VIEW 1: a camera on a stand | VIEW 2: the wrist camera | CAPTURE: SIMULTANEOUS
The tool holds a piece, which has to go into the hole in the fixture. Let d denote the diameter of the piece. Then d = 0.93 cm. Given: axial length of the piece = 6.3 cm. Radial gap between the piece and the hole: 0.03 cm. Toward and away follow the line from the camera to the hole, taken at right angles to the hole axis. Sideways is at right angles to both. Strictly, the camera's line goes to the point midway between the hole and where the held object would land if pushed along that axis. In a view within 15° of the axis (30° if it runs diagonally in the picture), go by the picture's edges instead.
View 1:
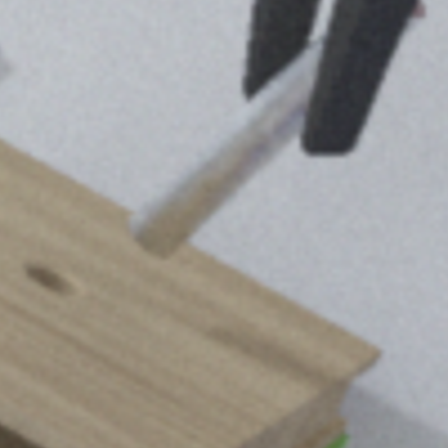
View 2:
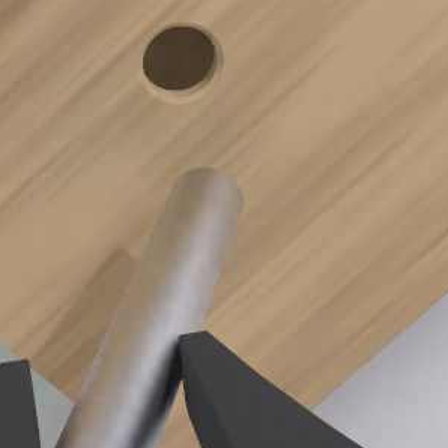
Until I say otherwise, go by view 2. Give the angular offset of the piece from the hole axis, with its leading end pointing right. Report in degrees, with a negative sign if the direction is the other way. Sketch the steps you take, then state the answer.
Leading end at [207, 199]
30 mm back along its center line: [146, 349]
If it were straight, that would be at [258, 319]
The difference has a component of 115.2 px left
At about 9.36 px/mm, that's 115.2 / 9.36 = 12.3 mm
Its back end leans asin(12.3 / 30) = 24° that way, so its leading end points right
Answer: 24
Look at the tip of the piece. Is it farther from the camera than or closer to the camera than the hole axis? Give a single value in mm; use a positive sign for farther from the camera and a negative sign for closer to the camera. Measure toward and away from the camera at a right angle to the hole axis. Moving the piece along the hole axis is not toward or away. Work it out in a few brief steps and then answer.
View 2: leading end at [207, 199], hole at [181, 63]
View 1: leading end at [150, 236], hole at [54, 278]
Let g be the gap along the axis, d the offset away from view 2's camera, and s the offset to the right in view 2
s ≈ -3.9 mm
In view 2 it looks 16.9 mm out along the axis: 0.37 g + 0.93 d + 0.03 s = 16.9
In view 1 it looks 12.8 mm out along the axis: 0.95 g + 0.26 d + 0.2 s = 12.8
Solving: g = 10.4 mm, d = 14.2 mm
Answer: 14.2
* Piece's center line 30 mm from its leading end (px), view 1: [266, 126]
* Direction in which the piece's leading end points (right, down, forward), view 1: [-0.64, 0.61, 0.46]
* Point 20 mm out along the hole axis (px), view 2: [208, 121]
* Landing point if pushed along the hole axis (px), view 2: [193, 165]
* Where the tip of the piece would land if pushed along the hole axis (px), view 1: [125, 291]
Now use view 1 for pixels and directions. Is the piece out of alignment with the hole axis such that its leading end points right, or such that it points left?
Left
